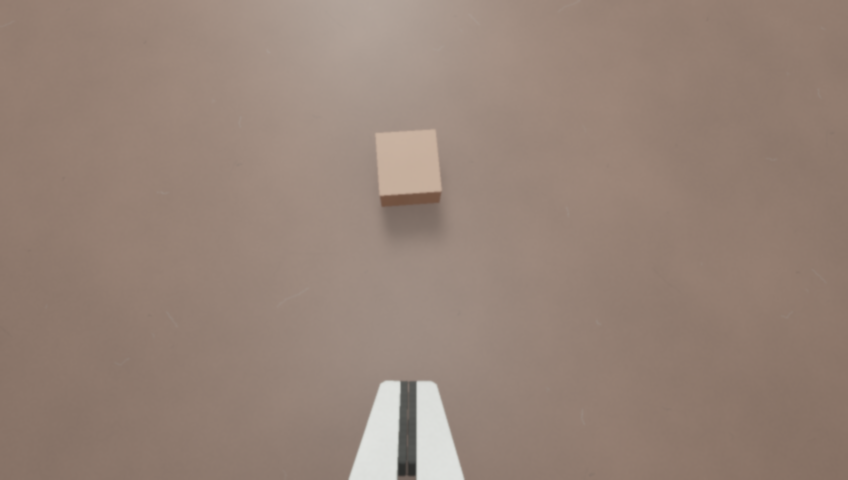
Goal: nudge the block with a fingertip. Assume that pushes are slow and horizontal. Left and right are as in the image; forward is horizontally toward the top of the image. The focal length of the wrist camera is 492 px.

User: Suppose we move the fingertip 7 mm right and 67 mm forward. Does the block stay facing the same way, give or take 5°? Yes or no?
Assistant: No

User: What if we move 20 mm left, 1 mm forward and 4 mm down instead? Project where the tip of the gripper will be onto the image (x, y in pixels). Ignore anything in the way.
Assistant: [345, 383]
